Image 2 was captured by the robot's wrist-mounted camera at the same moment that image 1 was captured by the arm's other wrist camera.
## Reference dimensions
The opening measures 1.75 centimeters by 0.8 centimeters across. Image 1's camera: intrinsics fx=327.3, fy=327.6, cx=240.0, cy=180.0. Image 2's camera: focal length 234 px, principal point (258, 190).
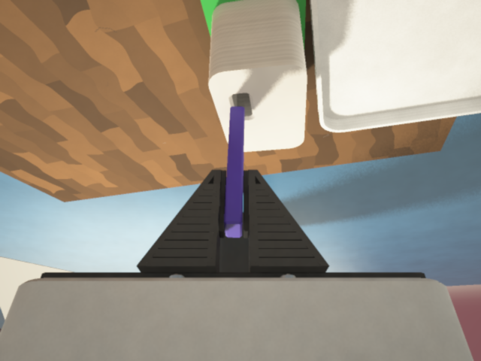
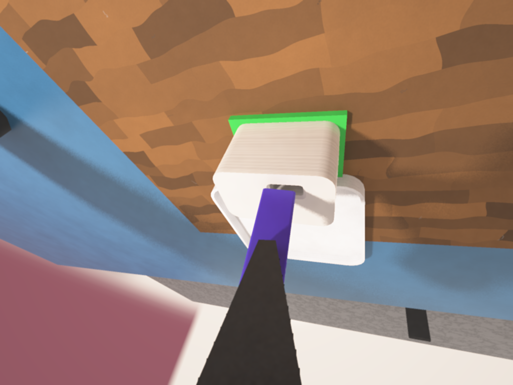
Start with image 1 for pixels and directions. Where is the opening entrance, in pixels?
(242, 107)
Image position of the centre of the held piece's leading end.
(237, 117)
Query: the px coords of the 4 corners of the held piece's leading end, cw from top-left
(231, 106), (243, 106), (242, 126), (232, 126)
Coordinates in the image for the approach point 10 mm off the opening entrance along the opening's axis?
(242, 125)
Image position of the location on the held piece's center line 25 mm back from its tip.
(235, 160)
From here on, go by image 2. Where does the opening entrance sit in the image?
(285, 191)
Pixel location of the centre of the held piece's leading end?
(279, 192)
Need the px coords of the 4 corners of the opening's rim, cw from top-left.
(268, 185), (302, 187), (303, 197), (270, 195)
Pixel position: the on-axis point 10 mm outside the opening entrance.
(282, 207)
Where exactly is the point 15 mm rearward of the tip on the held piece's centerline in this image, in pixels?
(274, 217)
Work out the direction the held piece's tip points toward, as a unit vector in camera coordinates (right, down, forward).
[0.20, -0.75, 0.63]
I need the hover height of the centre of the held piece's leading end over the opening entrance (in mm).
3 mm
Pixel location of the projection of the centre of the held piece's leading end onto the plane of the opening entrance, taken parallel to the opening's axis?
(280, 187)
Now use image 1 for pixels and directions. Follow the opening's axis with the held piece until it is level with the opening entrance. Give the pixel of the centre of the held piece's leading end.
(237, 111)
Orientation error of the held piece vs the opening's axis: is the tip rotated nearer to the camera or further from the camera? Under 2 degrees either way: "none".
Further
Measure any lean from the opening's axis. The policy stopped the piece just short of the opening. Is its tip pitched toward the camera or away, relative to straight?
Its tip is pitched away from the camera.
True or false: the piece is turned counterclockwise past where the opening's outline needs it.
False
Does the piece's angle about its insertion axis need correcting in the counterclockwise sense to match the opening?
Yes.
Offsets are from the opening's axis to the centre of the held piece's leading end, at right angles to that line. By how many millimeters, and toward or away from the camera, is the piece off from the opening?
3 mm away from the camera.
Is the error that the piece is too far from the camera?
Yes
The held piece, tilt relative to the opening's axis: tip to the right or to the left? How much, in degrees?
Right, 1 degree
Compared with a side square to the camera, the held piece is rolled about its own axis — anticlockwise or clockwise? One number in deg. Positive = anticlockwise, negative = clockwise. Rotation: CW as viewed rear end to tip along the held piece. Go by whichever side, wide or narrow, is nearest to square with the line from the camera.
+2
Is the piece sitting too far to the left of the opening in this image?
Yes
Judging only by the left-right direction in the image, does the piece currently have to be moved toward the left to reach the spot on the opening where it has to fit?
No
